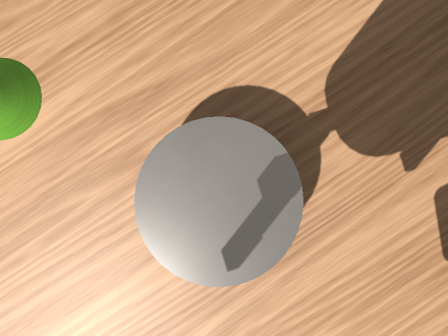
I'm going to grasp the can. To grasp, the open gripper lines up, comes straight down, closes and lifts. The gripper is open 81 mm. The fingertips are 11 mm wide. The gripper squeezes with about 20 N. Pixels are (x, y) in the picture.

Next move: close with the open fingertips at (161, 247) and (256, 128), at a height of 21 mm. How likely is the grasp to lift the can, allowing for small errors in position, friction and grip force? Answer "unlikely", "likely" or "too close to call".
unlikely
